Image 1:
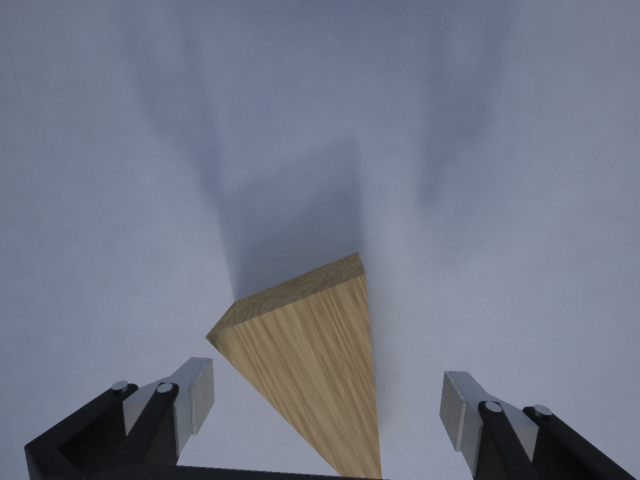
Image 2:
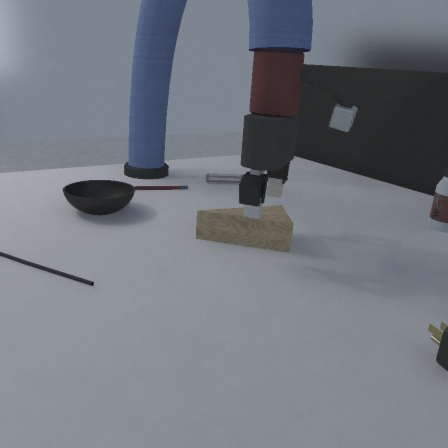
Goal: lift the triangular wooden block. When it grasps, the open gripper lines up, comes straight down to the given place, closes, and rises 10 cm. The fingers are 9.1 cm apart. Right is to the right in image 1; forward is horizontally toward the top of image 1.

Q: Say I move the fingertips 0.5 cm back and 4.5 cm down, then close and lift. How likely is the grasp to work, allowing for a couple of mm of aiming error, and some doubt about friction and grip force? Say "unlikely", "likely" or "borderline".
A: unlikely

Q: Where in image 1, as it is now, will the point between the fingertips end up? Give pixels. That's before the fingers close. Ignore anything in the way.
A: (329, 339)

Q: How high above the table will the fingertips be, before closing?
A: 0.7 cm
